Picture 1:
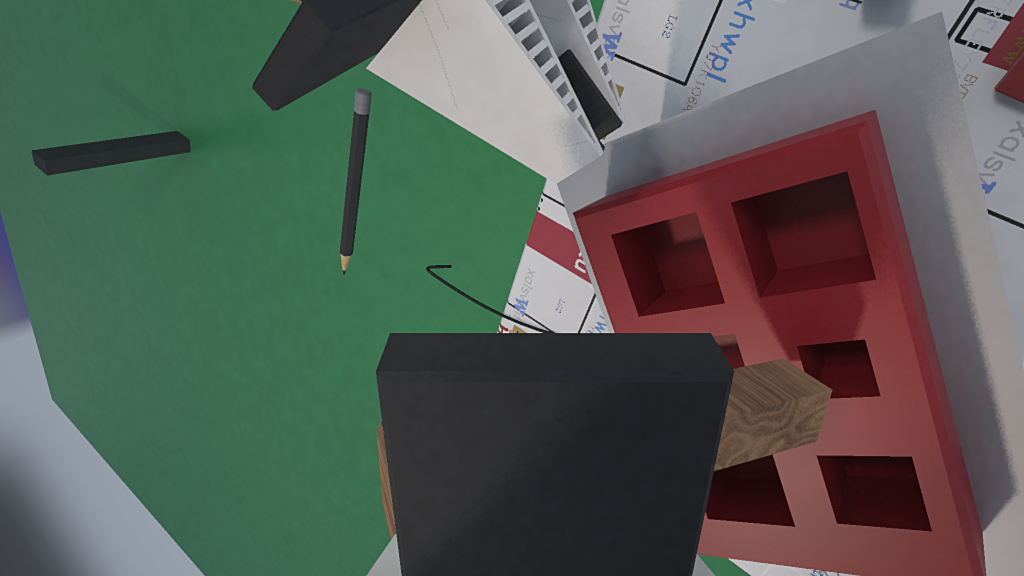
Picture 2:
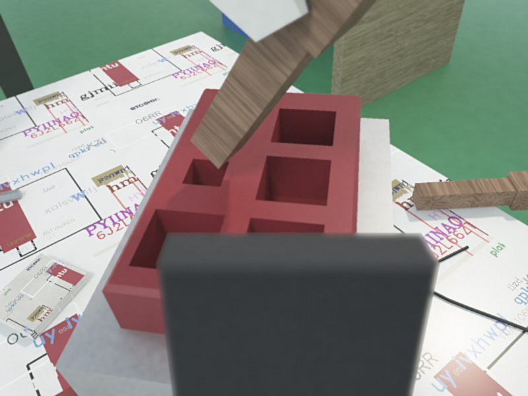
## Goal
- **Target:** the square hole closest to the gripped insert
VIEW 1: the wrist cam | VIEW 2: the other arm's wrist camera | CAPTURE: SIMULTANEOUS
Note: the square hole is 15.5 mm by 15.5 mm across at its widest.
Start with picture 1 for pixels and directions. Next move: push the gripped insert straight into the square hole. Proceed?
No. Tilt the gripped insert's tail end 34° right, pivoting on its tip. Twist it 25° counterclockwise, as seen from its tail end. Move the gripped insert 6 mm right and 3 mm towards the camera. Then push it straight in.

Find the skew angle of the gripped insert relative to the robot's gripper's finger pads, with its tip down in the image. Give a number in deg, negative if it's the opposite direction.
2
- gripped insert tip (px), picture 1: x=799, y=398
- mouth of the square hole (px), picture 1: x=837, y=370
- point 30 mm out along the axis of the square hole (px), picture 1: x=819, y=433
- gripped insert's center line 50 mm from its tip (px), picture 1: x=619, y=443
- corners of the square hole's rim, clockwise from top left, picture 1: x=796, y=346, x=865, y=339, x=880, y=396, x=812, y=399
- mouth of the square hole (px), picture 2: x=206, y=172
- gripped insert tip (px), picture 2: x=217, y=144
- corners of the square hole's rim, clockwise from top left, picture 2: x=192, y=158, x=229, y=161, x=220, y=186, x=181, y=183
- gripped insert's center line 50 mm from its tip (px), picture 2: x=274, y=60
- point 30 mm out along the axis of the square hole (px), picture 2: x=194, y=107
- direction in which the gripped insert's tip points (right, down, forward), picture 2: [-0.41, 0.37, 0.84]
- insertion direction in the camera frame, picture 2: [0.05, 0.72, 0.69]
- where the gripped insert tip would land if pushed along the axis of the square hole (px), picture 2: x=221, y=174
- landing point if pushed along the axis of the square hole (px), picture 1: x=809, y=371

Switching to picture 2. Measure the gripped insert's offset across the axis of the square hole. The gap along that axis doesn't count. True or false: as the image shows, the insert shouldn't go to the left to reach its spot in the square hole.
False

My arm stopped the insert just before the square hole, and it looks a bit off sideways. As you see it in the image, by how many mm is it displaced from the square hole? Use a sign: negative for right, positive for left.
-6 mm

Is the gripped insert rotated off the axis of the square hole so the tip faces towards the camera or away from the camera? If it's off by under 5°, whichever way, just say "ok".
away

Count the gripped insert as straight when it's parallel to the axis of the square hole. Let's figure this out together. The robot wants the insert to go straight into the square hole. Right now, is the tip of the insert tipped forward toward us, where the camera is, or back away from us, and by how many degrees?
Back away from us, 27 degrees.

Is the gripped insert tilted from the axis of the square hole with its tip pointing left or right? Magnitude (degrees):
left, 22°

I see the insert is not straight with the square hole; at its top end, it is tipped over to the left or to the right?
It is tipped to the right.
